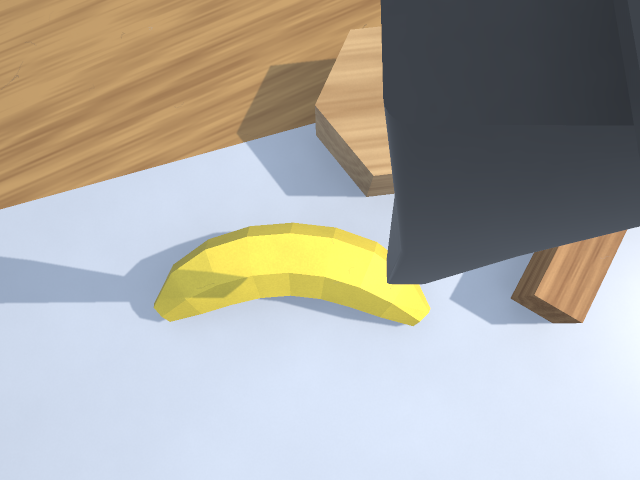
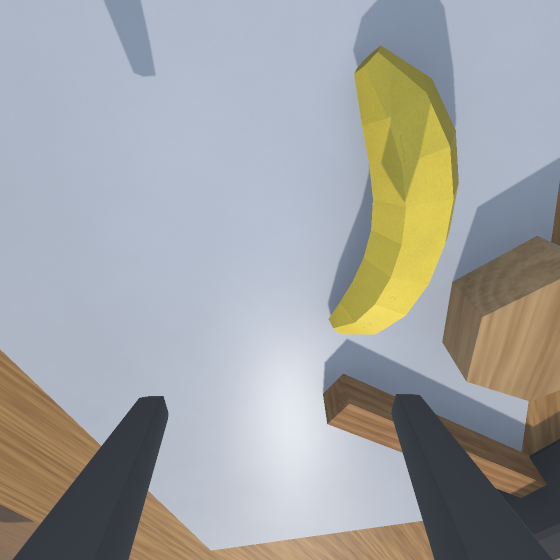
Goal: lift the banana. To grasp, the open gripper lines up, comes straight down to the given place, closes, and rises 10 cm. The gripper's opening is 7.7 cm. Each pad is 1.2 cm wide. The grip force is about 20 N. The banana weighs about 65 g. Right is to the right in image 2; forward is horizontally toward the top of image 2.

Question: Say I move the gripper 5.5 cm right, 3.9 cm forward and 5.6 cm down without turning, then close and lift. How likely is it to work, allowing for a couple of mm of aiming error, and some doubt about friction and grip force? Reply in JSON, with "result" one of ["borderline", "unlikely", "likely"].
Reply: {"result": "borderline"}

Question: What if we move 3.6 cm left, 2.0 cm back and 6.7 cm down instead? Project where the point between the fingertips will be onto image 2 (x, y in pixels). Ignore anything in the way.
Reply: [212, 322]

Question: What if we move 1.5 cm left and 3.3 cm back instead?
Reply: [241, 458]

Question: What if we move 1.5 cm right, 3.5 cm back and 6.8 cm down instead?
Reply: [305, 341]
